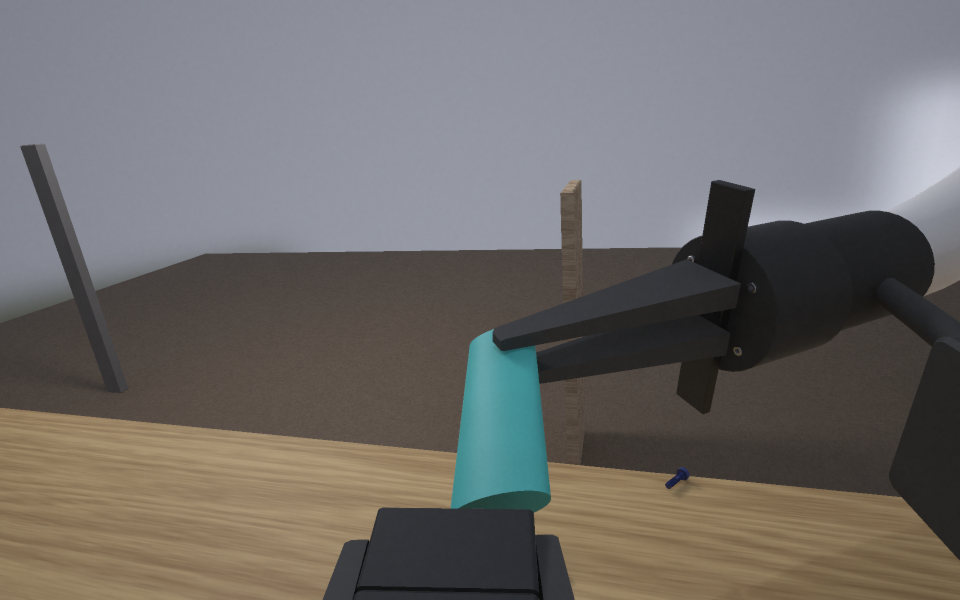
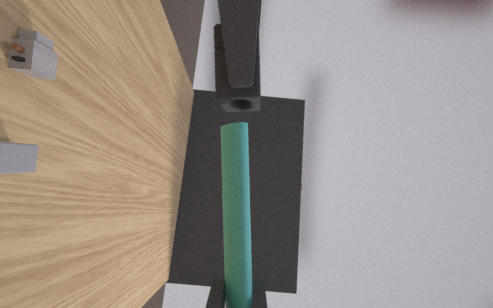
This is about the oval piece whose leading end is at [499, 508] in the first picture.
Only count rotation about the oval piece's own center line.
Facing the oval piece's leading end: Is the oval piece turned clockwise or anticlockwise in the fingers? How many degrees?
Anticlockwise, 19 degrees

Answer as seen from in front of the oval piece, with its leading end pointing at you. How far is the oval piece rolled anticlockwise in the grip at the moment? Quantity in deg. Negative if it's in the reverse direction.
19

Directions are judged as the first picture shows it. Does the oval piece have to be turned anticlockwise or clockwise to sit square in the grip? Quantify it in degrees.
Clockwise, 19 degrees
